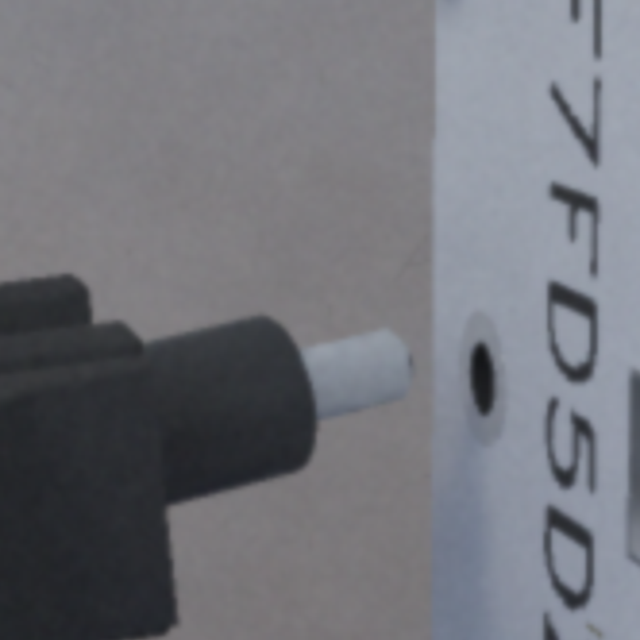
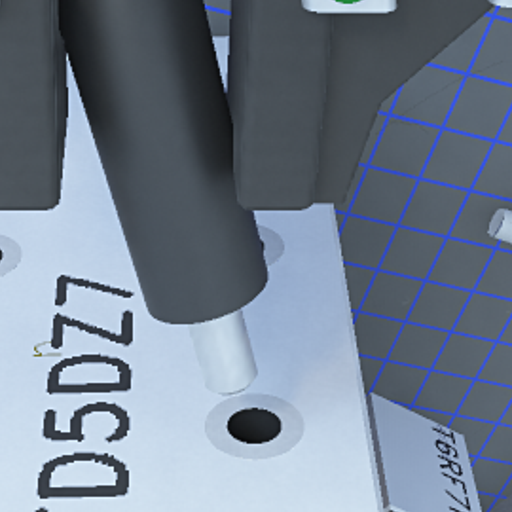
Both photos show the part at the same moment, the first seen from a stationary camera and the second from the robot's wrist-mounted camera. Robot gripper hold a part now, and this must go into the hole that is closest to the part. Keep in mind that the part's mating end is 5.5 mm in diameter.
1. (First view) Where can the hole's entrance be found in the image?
(482, 379)

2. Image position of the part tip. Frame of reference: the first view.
(400, 362)

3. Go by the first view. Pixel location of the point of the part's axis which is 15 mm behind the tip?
(228, 405)

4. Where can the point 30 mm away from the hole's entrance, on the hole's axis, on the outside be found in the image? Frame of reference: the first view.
(106, 402)

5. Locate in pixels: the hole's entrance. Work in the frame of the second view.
(254, 425)

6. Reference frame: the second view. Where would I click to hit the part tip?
(232, 384)

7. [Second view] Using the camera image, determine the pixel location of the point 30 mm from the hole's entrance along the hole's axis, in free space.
(261, 169)

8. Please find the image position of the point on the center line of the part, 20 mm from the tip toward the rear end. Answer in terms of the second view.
(183, 203)

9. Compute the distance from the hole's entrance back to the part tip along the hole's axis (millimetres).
7.6

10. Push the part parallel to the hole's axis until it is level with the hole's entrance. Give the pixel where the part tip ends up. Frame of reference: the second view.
(232, 440)

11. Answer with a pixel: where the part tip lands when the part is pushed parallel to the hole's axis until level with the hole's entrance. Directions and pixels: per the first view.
(494, 357)

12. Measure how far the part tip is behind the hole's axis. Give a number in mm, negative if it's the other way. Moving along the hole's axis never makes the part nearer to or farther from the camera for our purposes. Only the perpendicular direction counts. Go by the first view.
-2.8

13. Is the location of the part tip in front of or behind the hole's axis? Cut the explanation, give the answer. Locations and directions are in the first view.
In front

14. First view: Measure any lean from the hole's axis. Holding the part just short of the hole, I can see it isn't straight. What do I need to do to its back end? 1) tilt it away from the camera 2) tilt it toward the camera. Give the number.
1

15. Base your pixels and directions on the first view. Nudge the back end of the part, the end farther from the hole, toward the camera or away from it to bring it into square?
Away from it

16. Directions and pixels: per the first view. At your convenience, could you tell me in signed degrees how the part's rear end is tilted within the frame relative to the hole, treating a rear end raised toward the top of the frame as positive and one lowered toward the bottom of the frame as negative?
-9.3°

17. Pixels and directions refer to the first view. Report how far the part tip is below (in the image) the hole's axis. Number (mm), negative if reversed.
-1.6
